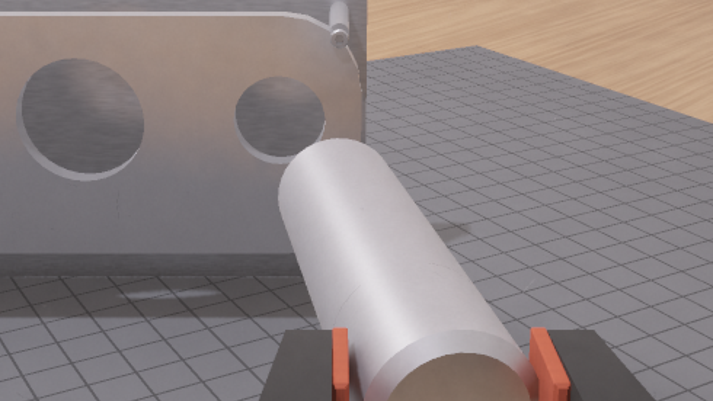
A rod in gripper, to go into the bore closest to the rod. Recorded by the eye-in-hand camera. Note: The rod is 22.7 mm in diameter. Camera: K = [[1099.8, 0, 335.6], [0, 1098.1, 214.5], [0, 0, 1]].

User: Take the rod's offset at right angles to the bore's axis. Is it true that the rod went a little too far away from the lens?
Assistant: No
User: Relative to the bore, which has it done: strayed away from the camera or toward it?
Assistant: toward
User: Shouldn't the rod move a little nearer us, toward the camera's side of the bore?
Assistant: No
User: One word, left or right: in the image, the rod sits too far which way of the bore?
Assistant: right
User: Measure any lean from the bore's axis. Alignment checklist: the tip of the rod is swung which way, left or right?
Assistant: left
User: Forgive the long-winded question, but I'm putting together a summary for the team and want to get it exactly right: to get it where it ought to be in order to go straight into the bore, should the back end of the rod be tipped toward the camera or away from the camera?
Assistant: Away
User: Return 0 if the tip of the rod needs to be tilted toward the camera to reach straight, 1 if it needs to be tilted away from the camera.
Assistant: 0
